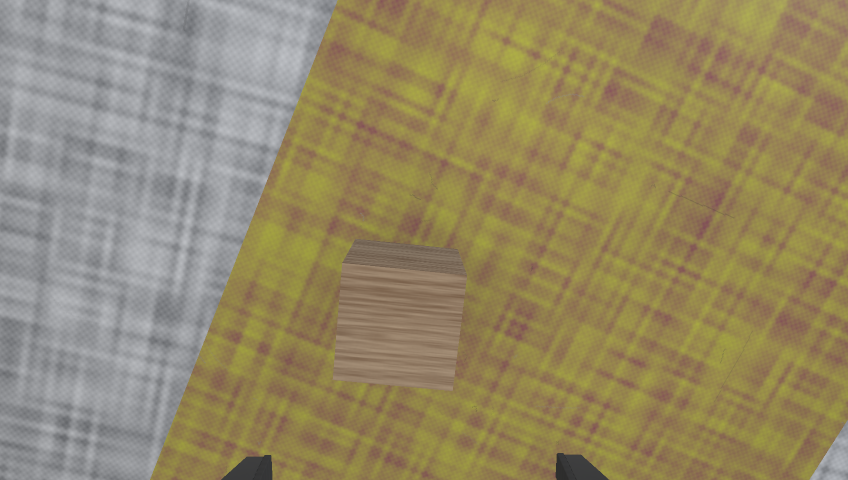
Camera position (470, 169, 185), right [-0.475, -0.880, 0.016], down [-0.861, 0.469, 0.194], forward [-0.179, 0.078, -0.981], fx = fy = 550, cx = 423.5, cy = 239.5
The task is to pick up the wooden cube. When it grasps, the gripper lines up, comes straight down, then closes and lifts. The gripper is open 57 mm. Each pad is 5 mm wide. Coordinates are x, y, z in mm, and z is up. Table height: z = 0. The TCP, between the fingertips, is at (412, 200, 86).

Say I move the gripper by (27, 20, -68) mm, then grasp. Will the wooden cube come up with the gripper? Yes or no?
No

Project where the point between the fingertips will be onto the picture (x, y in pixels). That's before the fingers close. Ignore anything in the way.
(318, 298)

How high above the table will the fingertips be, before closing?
18 mm
